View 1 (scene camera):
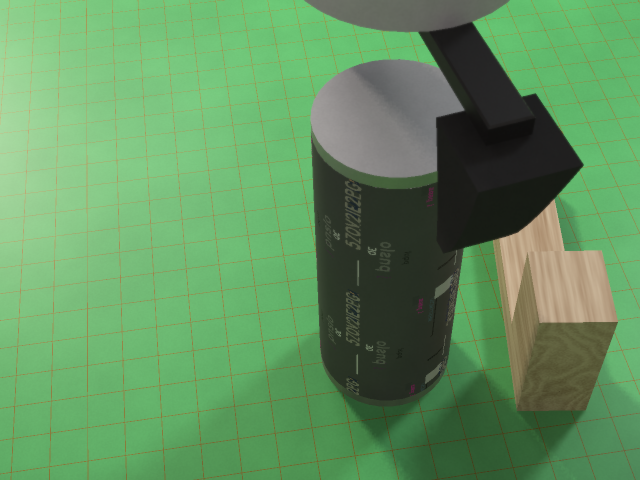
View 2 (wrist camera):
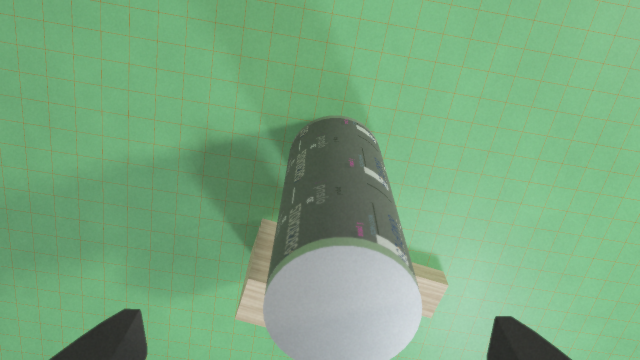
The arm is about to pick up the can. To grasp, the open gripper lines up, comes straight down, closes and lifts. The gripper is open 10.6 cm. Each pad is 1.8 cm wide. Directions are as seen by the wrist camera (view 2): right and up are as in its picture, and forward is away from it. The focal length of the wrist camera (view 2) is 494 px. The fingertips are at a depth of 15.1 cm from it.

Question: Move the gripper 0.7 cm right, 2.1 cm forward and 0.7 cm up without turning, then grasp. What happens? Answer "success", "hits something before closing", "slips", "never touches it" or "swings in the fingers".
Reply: success

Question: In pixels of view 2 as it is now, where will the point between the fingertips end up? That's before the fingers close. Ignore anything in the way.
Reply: (338, 294)
